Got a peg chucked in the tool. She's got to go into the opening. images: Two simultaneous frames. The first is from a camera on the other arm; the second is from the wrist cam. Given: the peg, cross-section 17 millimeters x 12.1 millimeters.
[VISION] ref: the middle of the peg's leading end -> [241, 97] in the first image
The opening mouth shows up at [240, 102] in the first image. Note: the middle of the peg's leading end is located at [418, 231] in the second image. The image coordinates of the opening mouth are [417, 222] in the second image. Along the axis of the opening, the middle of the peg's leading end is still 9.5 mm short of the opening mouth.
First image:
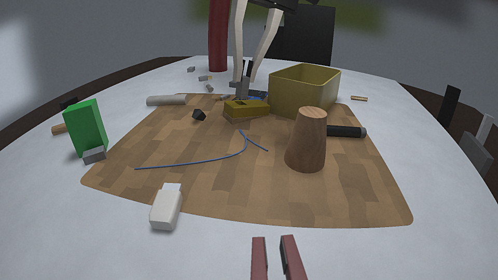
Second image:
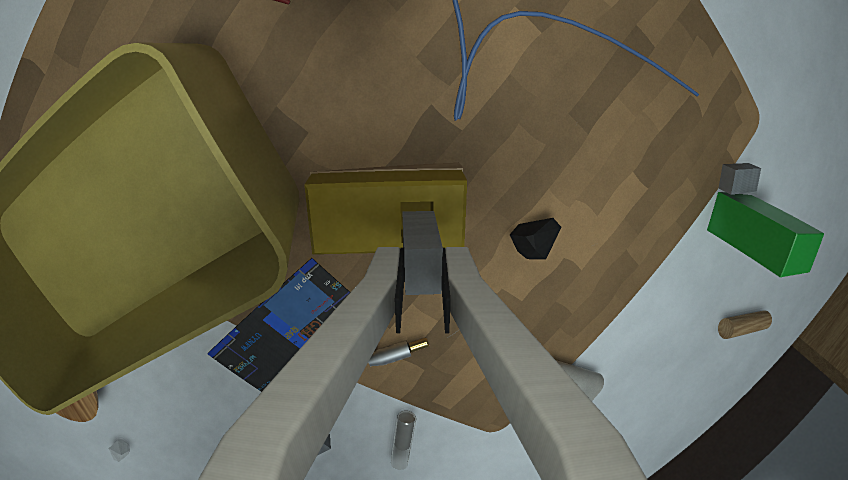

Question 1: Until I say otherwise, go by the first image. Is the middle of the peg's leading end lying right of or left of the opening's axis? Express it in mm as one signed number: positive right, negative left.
0

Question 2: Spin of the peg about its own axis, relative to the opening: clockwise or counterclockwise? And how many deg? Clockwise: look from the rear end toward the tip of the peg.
0.0°

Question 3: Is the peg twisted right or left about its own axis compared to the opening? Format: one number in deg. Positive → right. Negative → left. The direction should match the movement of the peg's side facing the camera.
0.0

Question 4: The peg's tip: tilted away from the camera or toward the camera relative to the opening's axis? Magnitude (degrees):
0.0°
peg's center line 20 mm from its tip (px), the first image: [242, 84]
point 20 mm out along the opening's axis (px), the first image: [241, 90]
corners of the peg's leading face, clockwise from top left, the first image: [235, 95], [241, 95], [247, 98], [240, 98]
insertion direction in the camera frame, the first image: [-0.13, 0.88, 0.46]
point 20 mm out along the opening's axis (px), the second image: [419, 243]
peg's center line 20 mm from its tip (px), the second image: [421, 255]
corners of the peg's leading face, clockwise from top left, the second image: [402, 211], [434, 210], [433, 250], [403, 251]
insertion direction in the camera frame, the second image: [-0.06, -0.42, 0.91]
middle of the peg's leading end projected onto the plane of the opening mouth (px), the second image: [417, 221]
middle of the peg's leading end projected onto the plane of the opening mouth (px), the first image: [240, 103]
